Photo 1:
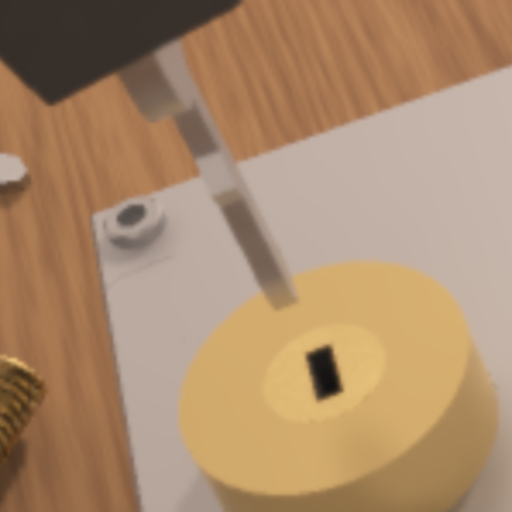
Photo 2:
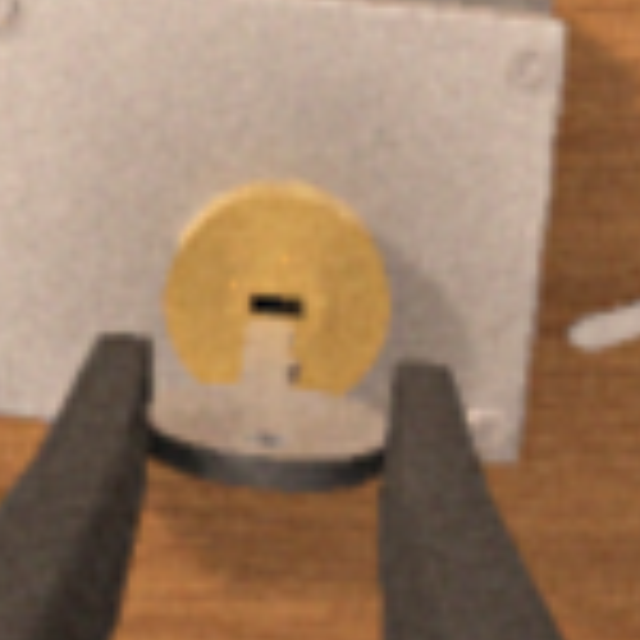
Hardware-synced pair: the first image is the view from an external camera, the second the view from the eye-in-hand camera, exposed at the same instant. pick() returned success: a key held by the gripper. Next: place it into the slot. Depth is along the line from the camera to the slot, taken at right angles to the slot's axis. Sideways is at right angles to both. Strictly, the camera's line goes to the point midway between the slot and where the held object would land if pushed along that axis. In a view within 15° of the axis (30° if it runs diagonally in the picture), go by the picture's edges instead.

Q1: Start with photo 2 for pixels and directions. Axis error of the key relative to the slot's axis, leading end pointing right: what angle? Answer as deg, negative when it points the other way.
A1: 0
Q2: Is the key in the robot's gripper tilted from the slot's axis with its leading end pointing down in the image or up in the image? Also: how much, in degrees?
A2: 0°
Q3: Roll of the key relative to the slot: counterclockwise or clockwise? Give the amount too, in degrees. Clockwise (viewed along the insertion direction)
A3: 0°
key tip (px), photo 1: (285, 299)
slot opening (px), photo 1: (324, 372)
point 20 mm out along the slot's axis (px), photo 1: (260, 248)
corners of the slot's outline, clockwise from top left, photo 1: (304, 353), (331, 343), (344, 392), (316, 402)
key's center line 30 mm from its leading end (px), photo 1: (178, 94)
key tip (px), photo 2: (274, 327)
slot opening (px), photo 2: (276, 305)
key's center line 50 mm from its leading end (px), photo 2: (266, 451)
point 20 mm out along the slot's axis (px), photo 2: (273, 342)
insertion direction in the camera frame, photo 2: [-0.08, 0.00, 1.00]
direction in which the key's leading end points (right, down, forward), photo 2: [-0.09, -0.01, 1.00]
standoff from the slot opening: 12.0 mm
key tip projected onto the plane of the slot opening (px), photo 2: (276, 306)
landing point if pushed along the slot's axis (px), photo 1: (323, 372)
